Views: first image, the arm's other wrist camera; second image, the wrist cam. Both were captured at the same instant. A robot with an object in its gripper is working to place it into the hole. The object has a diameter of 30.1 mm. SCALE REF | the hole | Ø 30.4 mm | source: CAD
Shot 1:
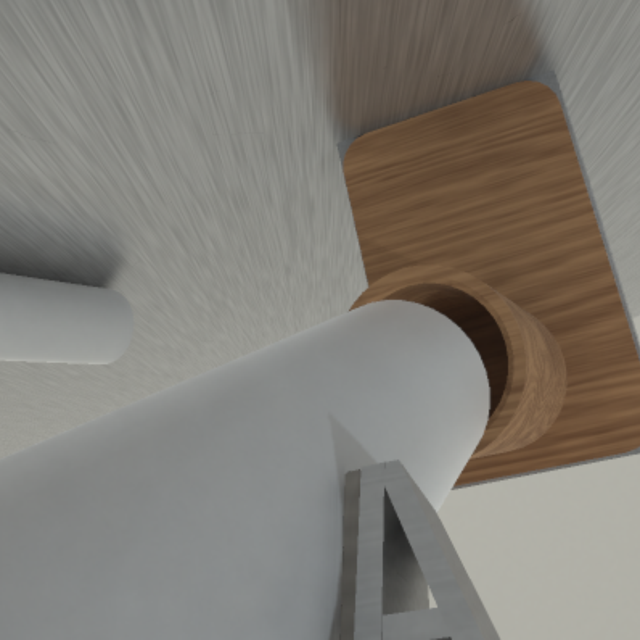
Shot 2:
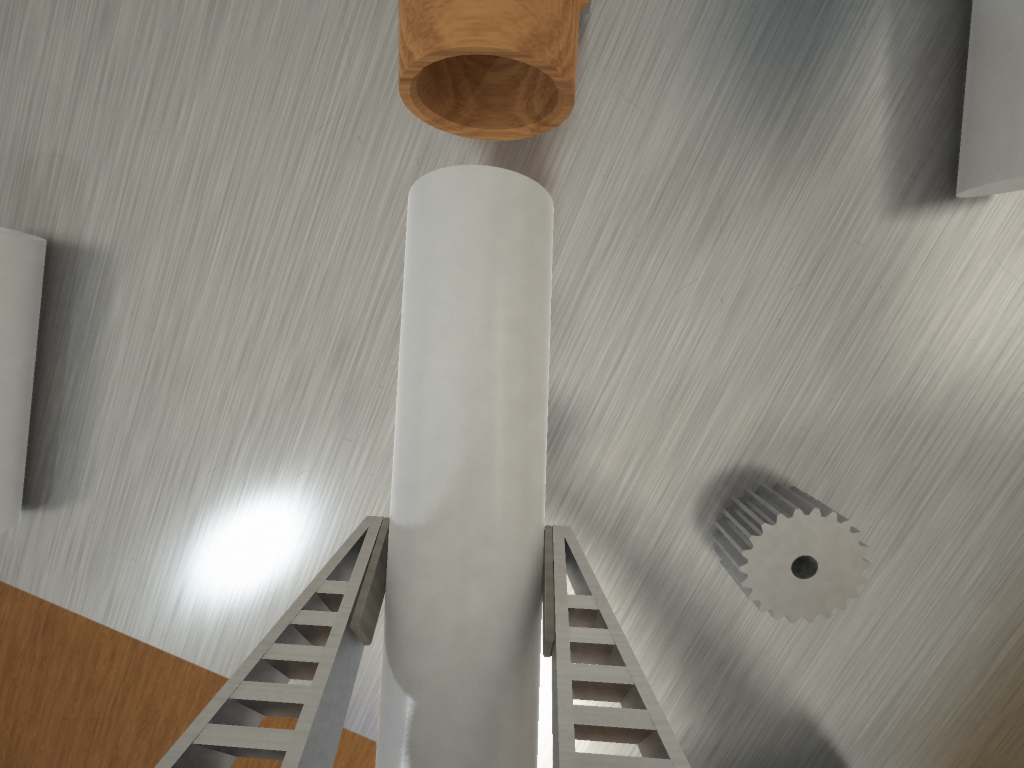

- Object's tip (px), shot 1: (396, 392)
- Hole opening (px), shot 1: (425, 362)
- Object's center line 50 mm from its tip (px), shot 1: (286, 487)
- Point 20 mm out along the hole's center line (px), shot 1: (395, 355)
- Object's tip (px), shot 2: (481, 208)
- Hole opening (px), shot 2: (487, 103)
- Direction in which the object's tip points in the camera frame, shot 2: [0.04, -1.00, 0.08]
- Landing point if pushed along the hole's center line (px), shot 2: (485, 87)
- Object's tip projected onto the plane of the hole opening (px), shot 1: (432, 395)
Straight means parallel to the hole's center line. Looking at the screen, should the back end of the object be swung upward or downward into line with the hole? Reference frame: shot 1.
upward
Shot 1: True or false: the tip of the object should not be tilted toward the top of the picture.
True
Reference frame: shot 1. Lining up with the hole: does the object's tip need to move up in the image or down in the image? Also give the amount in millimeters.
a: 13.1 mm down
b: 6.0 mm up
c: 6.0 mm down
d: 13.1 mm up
b
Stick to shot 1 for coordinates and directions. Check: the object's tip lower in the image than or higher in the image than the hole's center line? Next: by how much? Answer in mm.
Lower, 6.0 mm
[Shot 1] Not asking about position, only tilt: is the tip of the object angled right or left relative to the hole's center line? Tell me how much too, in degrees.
Left, 2 degrees
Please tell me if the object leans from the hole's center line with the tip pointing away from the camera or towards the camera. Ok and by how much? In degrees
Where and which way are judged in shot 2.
Away, 13 degrees
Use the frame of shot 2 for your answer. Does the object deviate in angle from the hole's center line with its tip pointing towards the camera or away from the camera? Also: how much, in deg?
Away, 13 degrees
